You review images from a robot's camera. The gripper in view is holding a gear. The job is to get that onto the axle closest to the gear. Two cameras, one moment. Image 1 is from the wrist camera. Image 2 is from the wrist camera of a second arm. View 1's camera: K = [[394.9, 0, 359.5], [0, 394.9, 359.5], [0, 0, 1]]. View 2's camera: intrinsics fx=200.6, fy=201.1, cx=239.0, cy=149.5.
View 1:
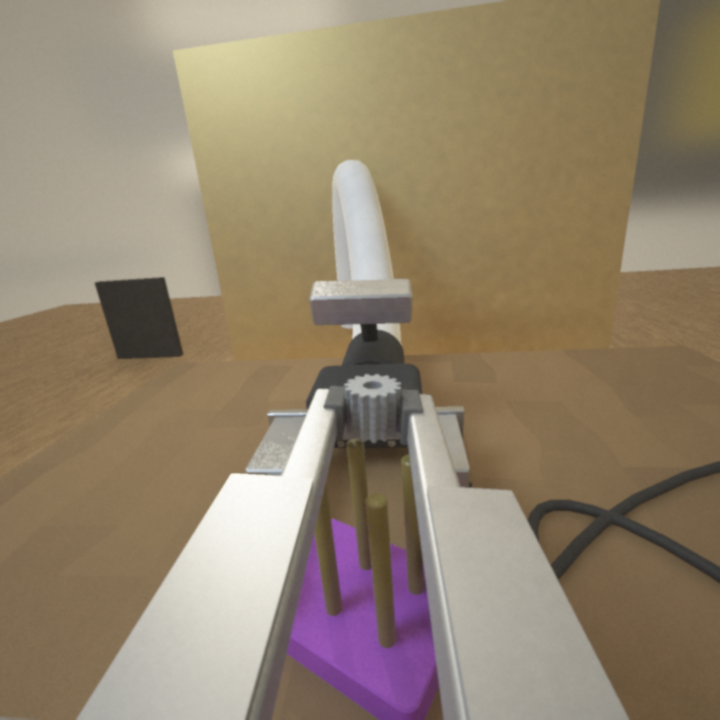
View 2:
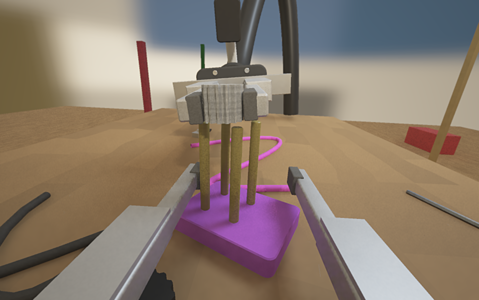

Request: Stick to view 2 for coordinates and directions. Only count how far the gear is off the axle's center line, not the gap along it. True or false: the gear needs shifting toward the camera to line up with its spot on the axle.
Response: False
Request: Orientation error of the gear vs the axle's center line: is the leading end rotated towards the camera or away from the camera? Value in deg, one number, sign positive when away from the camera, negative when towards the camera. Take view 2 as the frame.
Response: 0
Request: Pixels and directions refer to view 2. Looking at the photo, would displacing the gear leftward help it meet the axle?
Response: No
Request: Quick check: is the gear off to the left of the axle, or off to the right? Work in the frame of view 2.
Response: It's off to the left.
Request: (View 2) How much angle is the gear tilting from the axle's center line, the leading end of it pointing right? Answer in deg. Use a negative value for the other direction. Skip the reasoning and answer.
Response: +3
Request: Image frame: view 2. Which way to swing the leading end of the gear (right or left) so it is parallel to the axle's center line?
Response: Left
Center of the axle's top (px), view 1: x=354, y=442
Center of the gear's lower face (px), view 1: x=373, y=427
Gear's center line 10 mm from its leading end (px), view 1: x=372, y=405
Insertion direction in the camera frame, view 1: [0.08, 0.94, 0.34]
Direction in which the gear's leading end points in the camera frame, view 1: [0.02, 0.94, 0.34]
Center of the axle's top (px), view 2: x=237, y=127
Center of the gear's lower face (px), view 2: x=223, y=120
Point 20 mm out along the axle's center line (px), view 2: x=238, y=91
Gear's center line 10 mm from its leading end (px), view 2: x=223, y=101
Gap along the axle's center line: 0.44 cm
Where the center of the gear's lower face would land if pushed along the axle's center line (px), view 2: x=223, y=127
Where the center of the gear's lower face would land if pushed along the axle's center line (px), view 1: x=373, y=437
